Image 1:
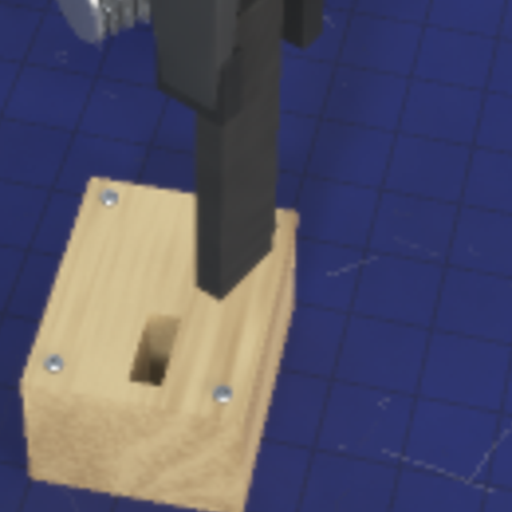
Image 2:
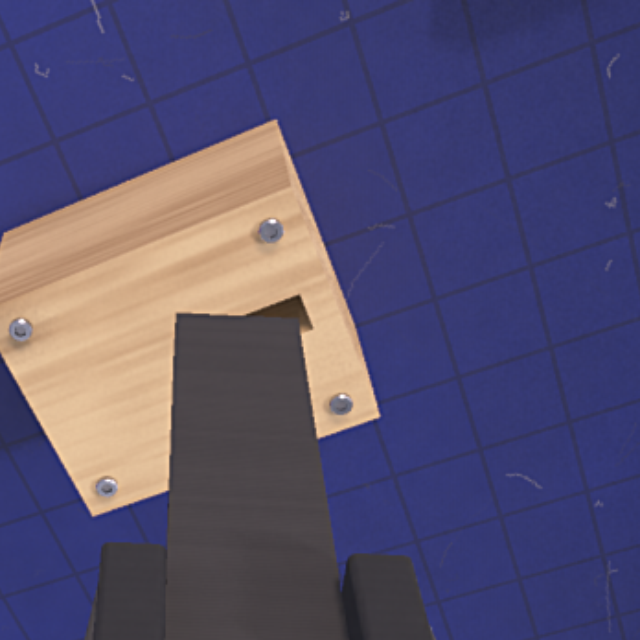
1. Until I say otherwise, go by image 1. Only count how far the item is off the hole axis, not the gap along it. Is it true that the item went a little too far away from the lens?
No

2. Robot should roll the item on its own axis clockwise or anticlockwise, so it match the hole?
anticlockwise

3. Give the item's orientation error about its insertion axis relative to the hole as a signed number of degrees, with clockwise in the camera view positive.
26°

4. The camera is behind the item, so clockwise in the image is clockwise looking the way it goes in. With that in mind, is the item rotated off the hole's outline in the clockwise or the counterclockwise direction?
It's rotated off in the clockwise direction.

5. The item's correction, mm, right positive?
-16.2 mm

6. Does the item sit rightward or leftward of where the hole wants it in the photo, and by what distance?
Rightward, 16.2 mm

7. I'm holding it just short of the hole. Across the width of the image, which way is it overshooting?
To the right.
